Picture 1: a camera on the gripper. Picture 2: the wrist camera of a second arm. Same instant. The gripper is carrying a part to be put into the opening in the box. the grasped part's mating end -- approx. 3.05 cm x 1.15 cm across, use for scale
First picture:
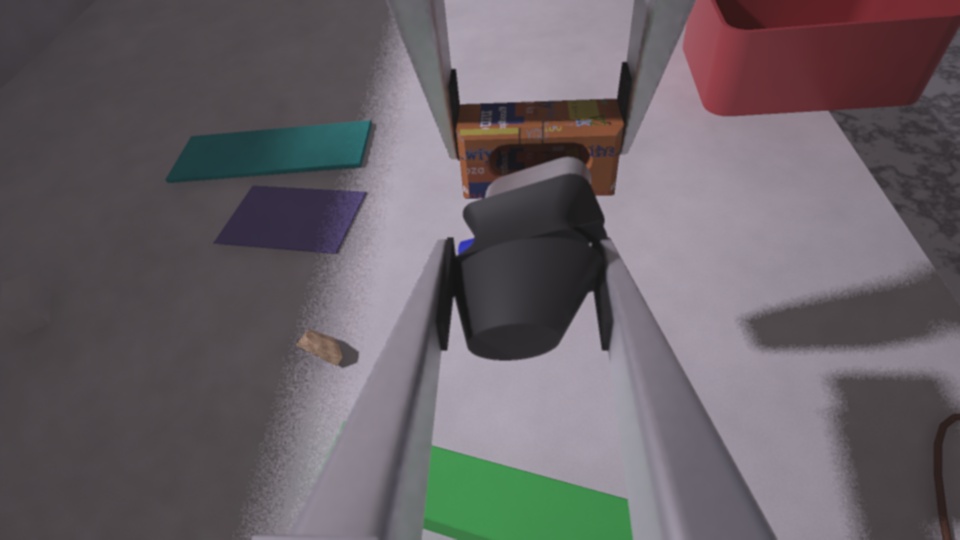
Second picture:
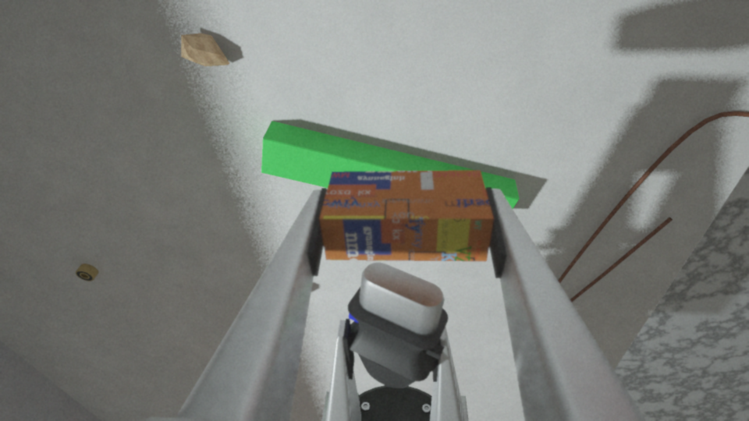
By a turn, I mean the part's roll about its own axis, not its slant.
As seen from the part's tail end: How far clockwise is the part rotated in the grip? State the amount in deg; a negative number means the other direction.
-23

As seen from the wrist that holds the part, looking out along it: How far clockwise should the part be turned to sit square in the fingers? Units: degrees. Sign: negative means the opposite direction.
23

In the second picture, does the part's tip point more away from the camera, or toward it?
toward
